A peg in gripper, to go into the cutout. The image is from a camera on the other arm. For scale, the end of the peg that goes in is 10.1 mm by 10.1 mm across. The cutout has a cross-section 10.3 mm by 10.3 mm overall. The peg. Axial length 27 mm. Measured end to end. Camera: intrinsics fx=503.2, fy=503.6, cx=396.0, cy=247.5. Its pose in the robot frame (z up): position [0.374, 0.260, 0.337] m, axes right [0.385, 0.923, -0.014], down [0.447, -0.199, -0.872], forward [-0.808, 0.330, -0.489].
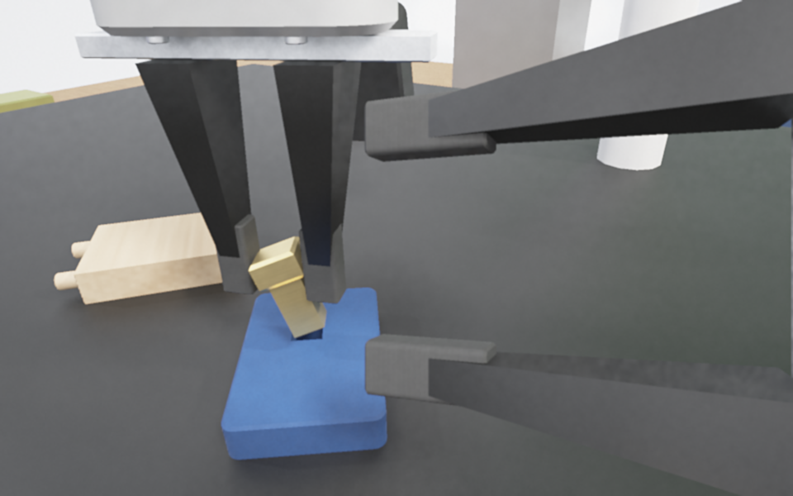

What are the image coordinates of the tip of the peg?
(311, 324)
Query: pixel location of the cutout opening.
(307, 330)
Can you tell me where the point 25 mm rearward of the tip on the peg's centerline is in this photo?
(277, 257)
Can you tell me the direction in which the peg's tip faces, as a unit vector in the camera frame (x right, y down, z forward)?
[0.35, 0.86, 0.37]
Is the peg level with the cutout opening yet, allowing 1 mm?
No
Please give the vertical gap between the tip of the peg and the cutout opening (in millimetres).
8 mm
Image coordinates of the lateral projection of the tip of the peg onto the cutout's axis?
(305, 312)
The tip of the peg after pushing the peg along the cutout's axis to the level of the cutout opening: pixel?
(313, 342)
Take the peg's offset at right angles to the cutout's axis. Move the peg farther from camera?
Yes
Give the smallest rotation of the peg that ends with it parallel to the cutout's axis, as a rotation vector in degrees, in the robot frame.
[-16, 13, 0]
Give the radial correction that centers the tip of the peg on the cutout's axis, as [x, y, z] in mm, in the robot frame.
[-7.0, -0.2, 0.0]
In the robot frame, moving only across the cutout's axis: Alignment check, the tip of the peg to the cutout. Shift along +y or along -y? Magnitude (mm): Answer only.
0 mm
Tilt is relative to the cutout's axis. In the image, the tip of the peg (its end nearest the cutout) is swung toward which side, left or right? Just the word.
right
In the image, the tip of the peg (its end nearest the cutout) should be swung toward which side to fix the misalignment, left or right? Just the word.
left
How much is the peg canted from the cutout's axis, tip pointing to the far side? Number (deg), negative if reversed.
-10
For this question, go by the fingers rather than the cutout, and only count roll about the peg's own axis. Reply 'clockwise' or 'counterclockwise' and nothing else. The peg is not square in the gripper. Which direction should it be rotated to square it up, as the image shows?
clockwise
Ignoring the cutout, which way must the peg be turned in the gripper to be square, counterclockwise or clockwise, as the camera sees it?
It must be turned clockwise in the gripper.
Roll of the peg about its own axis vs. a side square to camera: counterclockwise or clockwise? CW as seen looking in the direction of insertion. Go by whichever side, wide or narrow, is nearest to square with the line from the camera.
Clockwise
